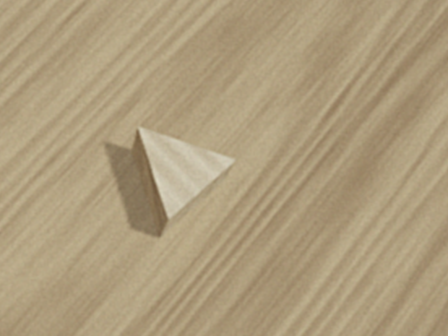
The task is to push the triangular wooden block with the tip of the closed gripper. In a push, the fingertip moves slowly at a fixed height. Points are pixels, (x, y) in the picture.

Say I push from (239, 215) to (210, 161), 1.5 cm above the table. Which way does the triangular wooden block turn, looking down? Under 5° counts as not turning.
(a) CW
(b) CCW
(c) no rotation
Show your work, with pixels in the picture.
In the picture, it goes mostly up.
The center of mass is at (175, 178).
The push's line passes right of the center of mass.
Pushing up, right of the center of mass, turns it counterclockwise.
Answer: b
